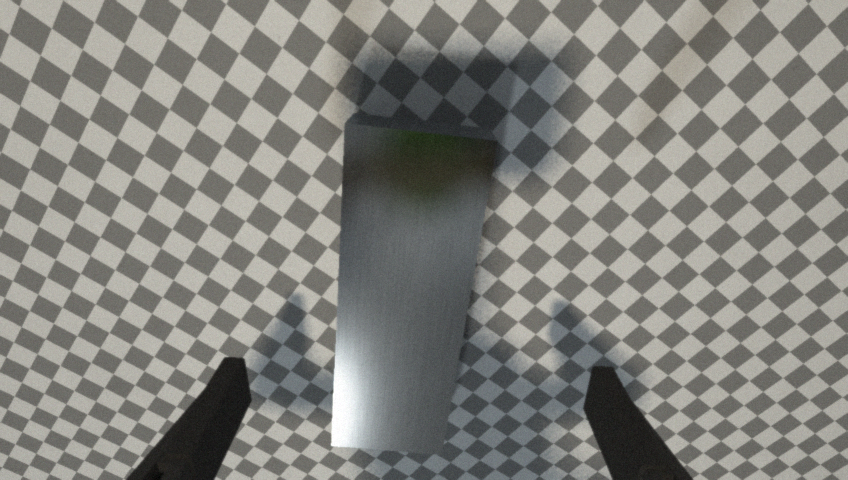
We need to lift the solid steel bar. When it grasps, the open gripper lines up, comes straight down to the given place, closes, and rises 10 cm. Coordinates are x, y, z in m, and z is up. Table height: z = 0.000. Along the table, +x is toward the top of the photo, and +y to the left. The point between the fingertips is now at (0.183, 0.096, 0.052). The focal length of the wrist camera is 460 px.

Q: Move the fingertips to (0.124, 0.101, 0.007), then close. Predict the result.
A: It swings in the fingers, since they grip too far from its center of mass.

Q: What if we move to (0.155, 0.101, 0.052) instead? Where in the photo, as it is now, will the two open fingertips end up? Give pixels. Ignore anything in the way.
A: (245, 457) and (552, 465)

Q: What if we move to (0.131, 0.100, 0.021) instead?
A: (289, 434) and (527, 439)
